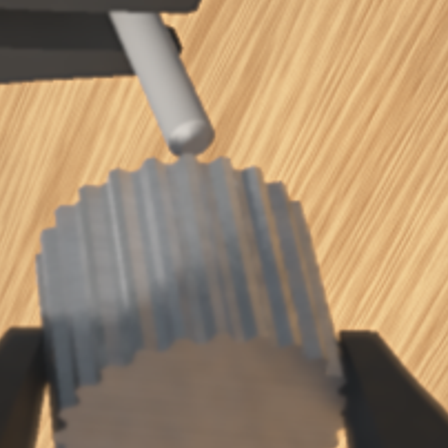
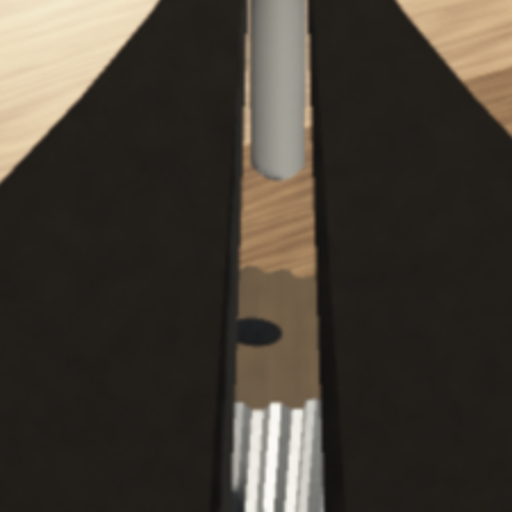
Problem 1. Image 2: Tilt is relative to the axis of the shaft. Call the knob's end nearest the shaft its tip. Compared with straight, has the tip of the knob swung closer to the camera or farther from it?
farther
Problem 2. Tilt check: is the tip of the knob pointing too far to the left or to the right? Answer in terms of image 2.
right
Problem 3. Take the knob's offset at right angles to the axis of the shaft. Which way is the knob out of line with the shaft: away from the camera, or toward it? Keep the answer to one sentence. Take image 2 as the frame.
It is out of line toward the camera.
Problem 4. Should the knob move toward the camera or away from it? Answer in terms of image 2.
away
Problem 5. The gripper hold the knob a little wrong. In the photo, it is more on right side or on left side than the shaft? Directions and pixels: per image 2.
Left side
